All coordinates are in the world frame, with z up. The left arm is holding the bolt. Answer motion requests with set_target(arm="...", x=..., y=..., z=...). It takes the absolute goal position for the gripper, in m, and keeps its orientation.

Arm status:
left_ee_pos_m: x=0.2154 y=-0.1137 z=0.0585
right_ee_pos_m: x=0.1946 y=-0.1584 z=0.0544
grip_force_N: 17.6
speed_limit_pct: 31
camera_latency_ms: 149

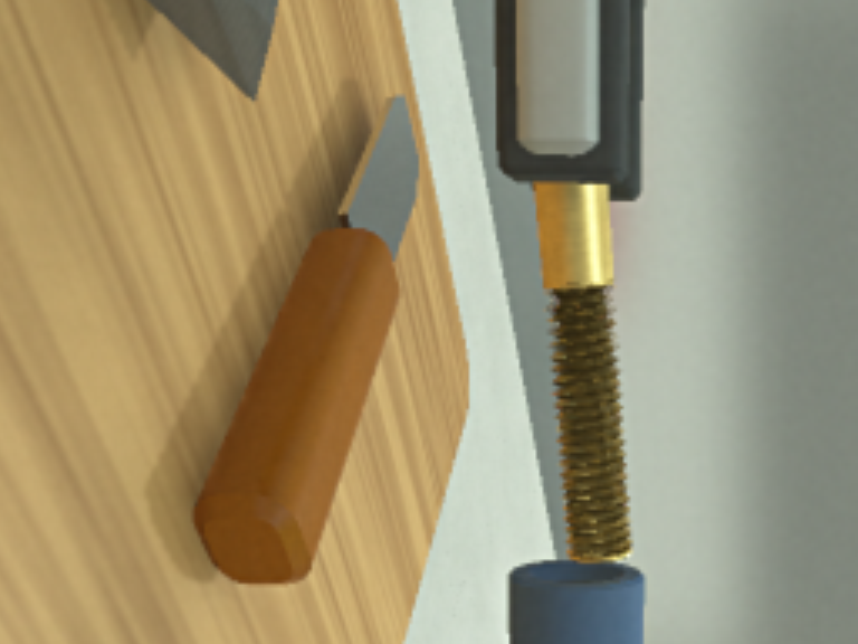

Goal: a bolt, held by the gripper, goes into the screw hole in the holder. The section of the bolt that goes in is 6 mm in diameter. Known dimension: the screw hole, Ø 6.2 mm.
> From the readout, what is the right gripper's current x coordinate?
0.1946
